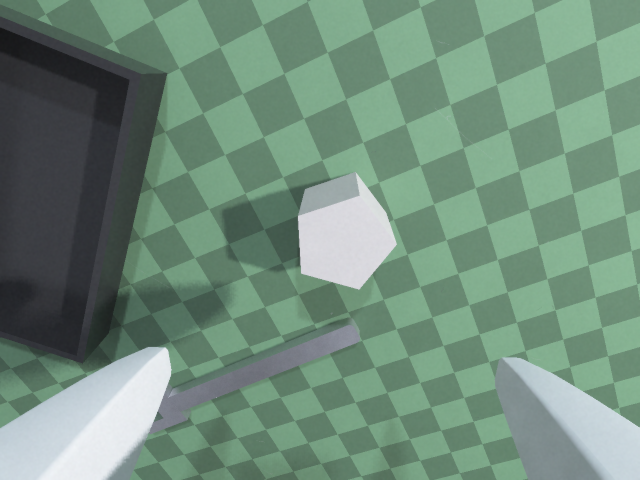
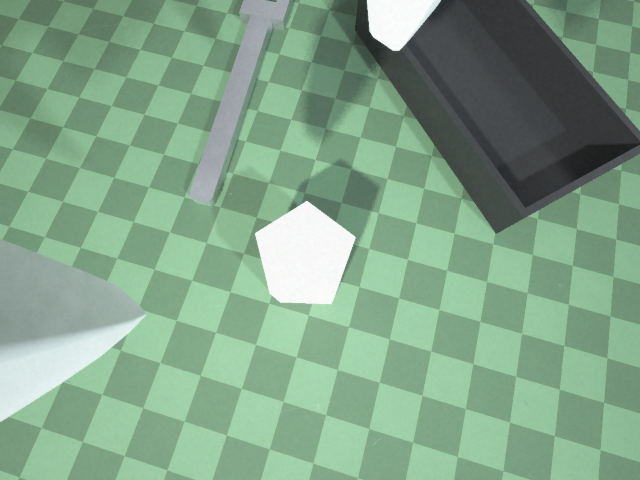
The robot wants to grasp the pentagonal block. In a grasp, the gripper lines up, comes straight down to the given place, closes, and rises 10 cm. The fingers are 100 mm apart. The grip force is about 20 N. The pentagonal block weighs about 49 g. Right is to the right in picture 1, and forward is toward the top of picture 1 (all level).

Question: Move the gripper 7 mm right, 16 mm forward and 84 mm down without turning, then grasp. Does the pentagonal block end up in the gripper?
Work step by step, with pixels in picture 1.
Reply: Open fingertips: (245, 219) and (453, 223)
Their height above the table: 21 mm
Way in: clear.
The fingers overlap it by 21 mm from their tips.
Width at the pads: 42 mm
Once gripped, the pads press on it head-on.
Weight: about 49 g
Center of mass: (342, 227), 4 mm horizontally from the middle of where it's gripped
The pads can hold that.
Answer: Yes
